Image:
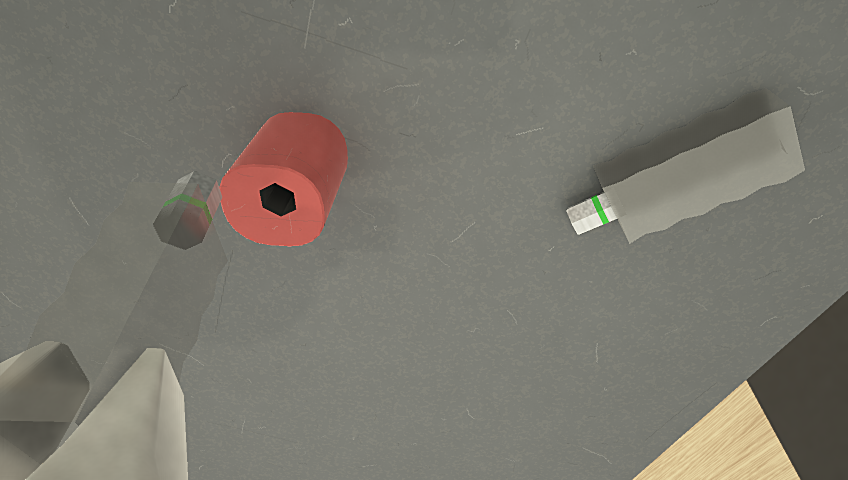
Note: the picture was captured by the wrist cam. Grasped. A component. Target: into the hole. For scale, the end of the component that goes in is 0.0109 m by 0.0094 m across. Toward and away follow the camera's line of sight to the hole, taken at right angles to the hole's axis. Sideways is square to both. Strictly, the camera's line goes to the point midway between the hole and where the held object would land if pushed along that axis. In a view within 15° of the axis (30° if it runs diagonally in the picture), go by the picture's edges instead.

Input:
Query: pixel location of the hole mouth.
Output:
(278, 200)
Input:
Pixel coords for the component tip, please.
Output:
(201, 187)
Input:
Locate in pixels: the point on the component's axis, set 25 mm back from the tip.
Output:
(163, 260)
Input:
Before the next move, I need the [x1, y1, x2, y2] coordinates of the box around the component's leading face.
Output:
[181, 171, 221, 201]
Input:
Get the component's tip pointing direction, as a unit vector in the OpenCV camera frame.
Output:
[0.02, -0.71, 0.70]
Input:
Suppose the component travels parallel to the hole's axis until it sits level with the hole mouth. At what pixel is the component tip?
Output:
(218, 166)
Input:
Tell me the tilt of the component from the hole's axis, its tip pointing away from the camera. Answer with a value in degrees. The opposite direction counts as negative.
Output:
-5
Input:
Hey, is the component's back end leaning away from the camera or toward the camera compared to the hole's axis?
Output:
away
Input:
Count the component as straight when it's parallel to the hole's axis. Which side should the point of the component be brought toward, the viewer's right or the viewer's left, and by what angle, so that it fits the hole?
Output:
The viewer's right, 8°
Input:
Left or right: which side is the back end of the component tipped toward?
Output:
Right
